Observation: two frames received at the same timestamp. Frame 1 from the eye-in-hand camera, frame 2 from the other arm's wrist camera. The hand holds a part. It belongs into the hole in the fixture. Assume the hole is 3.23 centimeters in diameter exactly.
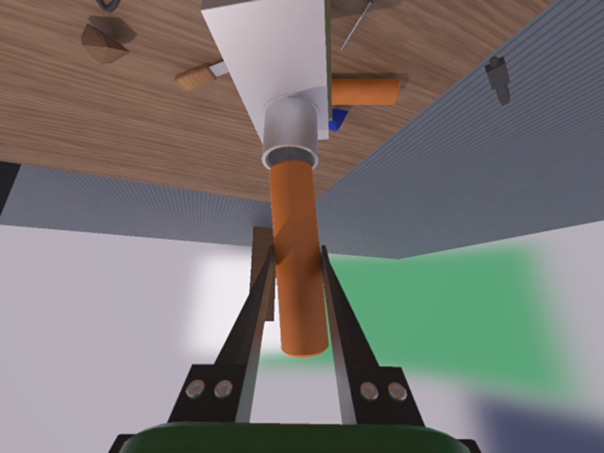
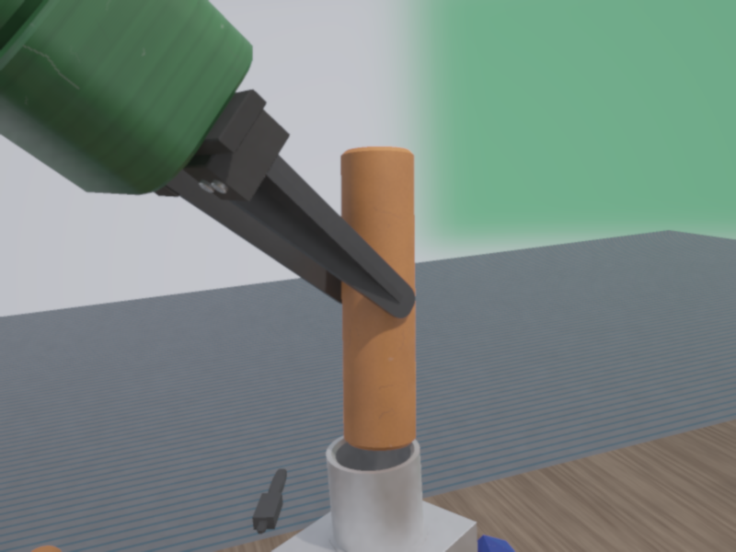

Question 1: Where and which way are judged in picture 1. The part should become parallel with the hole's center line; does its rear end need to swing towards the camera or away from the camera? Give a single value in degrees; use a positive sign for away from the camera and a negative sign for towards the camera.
-8
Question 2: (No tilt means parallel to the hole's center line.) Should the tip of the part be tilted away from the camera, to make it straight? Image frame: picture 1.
Yes
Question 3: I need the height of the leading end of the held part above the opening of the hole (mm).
3
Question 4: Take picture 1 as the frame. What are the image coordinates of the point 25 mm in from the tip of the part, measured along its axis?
[293, 201]
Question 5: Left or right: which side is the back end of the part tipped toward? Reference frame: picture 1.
Right
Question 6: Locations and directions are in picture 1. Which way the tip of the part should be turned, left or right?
It should be turned to the right.
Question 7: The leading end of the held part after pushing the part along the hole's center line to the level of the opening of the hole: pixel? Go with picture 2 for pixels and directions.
[380, 446]
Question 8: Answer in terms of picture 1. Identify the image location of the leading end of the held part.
[290, 167]
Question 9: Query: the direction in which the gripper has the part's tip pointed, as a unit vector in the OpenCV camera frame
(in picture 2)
[0.01, 1.00, 0.04]
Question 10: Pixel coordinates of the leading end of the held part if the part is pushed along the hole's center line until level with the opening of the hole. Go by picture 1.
[290, 164]
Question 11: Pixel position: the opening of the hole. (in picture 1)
[290, 161]
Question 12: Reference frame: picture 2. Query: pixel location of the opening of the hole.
[372, 449]
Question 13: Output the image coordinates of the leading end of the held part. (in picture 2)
[379, 440]
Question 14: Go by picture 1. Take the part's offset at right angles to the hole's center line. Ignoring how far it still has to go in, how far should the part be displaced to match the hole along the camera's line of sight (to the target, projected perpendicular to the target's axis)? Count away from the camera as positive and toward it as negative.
-4 mm
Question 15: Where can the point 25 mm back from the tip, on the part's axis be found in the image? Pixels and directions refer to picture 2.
[379, 382]
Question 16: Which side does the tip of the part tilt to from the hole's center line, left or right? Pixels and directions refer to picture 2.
left
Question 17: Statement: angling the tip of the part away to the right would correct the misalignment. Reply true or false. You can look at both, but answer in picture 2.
true
